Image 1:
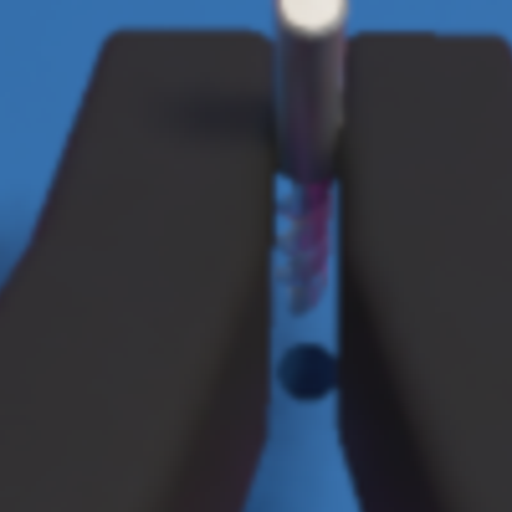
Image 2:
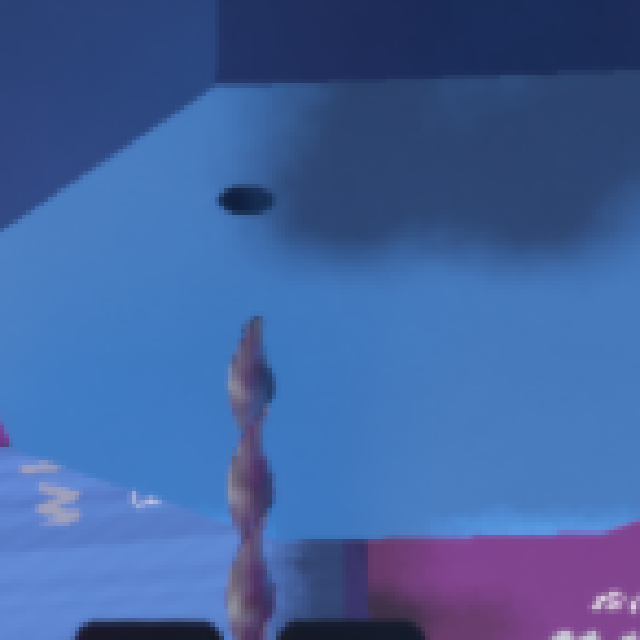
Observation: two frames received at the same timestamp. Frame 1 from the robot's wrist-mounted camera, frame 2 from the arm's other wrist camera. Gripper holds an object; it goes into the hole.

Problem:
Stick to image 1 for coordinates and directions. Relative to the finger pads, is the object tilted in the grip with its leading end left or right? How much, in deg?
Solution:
0 degrees
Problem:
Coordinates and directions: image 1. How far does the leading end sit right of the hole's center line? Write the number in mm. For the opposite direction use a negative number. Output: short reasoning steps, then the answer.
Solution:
Leading end at [301, 292], hole at [307, 372]
Gap along the axis ≈ 9.1 mm
Pushed straight in, it lands at [301, 336]
Its miss has a component of 7.4 px left
Scale that way ≈ 15.08 px/mm
Offset = 7.4 / 15.08 = 0.5 mm
Answer: -0.5
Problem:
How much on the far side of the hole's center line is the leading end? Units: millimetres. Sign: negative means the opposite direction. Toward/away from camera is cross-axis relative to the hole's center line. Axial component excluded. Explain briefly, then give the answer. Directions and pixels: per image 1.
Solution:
Image 1: leading end at [301, 292], hole at [307, 372]
Image 2: leading end at [252, 328], hole at [245, 200]
Let g be the gap along the axis, d the offset away from image 1's camera, and s the offset to the right in image 1
s ≈ -0.5 mm
In image 1 it looks 4.9 mm out along the axis: 0.29 g + 0.96 d = 4.9
In image 2 it looks 9.0 mm out along the axis: 0.85 g + 0.53 d = 9.0
Solving: g = 9.1 mm, d = 2.3 mm
Answer: 2.3
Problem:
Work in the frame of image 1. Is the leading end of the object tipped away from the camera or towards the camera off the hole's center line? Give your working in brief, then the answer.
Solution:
If it were straight, the object would be seen about 18° from end-on
It's seen about 13° from end-on
Its back end leans 18 - 13 = 5° towards the camera, so its leading end points away from the camera
Answer: Away
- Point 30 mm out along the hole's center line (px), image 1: [310, 214]
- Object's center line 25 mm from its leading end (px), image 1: [304, 189]
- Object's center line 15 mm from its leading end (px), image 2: [251, 515]
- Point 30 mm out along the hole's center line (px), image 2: [245, 593]
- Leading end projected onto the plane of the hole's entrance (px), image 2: [252, 218]
